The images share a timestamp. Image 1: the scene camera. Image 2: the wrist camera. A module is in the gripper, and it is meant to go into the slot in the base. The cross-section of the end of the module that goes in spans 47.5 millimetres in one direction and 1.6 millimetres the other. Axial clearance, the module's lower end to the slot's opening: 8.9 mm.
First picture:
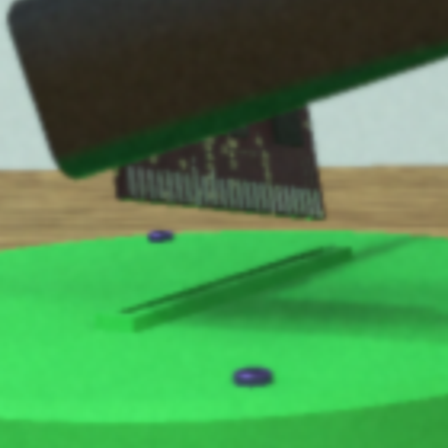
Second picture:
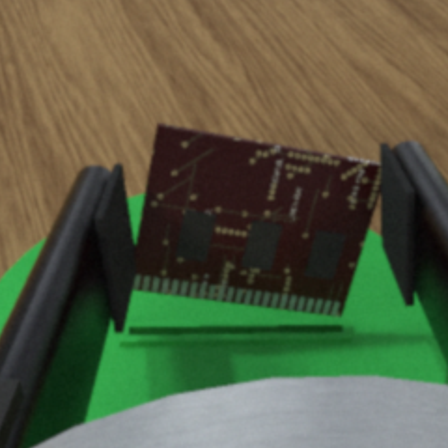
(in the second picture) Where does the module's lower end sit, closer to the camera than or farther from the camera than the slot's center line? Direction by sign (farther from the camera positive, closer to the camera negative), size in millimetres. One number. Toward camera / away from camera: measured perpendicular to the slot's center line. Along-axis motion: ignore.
0
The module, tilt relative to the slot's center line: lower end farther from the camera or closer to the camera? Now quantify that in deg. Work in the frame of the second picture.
Closer, 14°
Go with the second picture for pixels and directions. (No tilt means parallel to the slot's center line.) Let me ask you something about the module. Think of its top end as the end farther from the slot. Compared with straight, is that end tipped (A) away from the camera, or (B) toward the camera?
A
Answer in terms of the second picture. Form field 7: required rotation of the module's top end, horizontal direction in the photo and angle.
Left, 11°
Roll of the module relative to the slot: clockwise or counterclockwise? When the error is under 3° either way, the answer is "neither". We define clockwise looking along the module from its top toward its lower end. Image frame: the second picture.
neither
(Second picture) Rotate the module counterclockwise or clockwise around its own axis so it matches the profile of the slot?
Clockwise
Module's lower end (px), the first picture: (229, 210)
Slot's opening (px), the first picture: (233, 277)
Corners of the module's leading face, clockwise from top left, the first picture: (118, 201), (128, 198), (324, 219), (315, 221)
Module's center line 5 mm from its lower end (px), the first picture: (224, 173)
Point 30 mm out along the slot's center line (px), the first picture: (221, 51)
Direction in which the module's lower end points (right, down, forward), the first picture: [0.12, 0.95, -0.30]
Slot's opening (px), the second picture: (237, 329)
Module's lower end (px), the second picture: (237, 302)
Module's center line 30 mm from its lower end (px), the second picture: (268, 179)
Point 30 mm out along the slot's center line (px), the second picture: (239, 230)
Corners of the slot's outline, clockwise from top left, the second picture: (129, 327), (342, 324), (343, 332), (128, 335)
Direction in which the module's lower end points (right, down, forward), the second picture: [-0.25, 0.88, 0.40]
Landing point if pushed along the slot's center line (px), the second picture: (237, 329)
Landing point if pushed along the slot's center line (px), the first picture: (232, 277)
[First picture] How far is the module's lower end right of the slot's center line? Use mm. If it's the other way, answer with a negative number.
0
